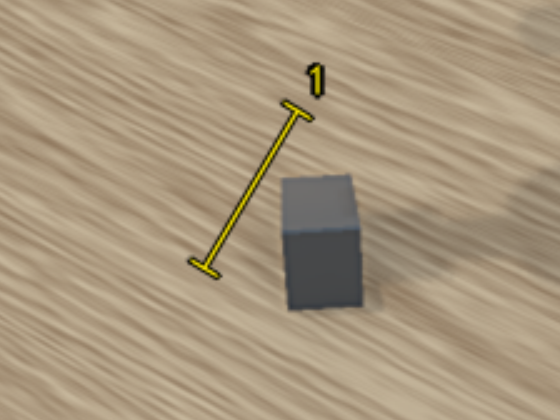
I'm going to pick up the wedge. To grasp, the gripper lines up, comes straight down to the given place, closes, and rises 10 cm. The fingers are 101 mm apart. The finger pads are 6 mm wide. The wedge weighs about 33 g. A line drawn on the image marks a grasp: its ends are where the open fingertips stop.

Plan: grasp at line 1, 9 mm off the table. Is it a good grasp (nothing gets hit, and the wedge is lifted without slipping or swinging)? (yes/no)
no
